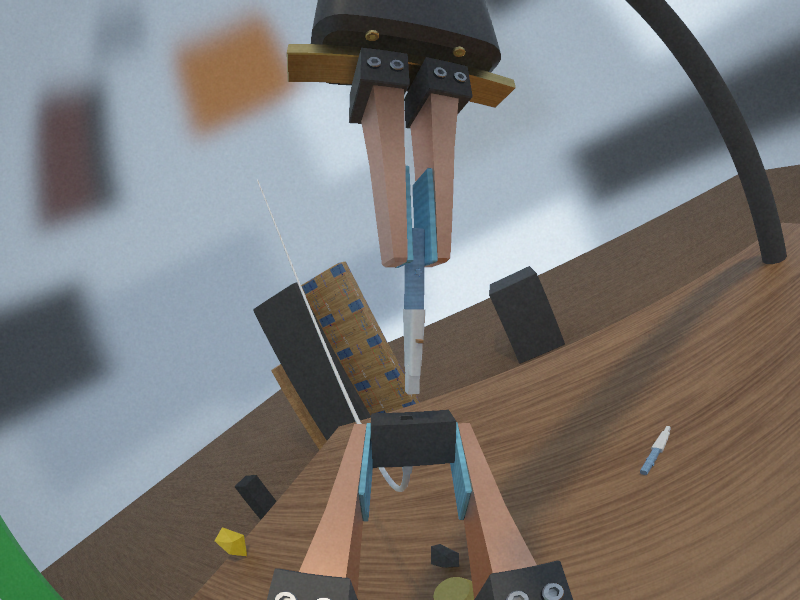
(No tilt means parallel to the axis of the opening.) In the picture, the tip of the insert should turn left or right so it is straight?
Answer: right
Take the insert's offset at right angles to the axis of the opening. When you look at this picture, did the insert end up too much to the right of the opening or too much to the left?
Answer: right
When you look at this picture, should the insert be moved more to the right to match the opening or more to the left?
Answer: left
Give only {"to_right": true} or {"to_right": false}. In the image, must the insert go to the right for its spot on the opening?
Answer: {"to_right": false}
